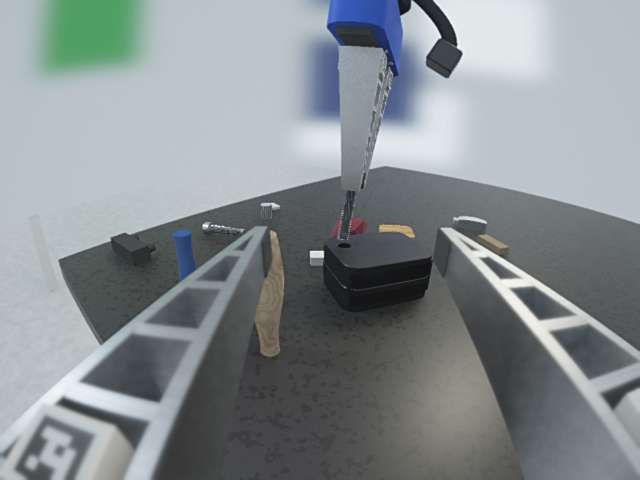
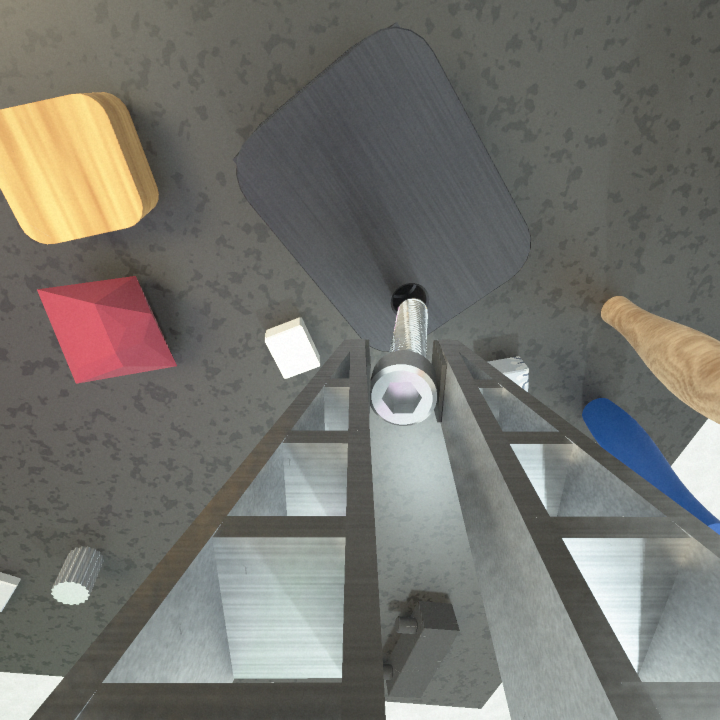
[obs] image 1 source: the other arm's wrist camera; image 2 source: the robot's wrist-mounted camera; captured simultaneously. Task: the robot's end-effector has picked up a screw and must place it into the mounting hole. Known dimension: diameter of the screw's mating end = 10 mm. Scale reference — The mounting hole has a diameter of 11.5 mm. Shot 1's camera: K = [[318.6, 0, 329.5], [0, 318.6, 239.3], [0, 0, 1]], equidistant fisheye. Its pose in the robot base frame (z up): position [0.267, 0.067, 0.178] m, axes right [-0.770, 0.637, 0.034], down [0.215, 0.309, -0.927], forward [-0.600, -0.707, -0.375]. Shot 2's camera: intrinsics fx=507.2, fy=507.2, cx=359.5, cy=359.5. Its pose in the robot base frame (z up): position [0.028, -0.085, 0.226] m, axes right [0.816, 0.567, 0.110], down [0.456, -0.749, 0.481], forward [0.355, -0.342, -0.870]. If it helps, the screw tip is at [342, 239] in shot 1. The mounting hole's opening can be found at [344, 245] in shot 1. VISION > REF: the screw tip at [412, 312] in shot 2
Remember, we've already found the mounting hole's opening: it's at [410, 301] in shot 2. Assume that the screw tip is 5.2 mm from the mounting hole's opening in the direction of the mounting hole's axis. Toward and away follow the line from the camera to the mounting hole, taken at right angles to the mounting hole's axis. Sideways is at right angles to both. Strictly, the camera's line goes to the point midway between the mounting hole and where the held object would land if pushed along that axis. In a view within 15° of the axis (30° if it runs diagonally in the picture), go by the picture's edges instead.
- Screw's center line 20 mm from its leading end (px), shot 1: [346, 216]
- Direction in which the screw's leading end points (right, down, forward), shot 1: [-0.18, 0.97, 0.16]
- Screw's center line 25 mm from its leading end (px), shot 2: [409, 340]
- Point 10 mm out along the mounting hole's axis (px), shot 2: [416, 313]
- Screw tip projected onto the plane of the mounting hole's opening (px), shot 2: [409, 306]
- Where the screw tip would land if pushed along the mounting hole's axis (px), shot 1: [342, 244]

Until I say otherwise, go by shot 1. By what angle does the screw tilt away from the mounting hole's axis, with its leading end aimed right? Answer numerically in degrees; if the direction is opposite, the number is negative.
-8

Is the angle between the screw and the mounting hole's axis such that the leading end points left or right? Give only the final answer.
Left

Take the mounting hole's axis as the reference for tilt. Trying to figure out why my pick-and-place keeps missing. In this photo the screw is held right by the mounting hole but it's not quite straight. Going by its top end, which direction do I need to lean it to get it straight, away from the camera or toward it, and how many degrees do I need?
Toward the camera, 13°

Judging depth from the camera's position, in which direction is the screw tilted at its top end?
Away from the camera's position
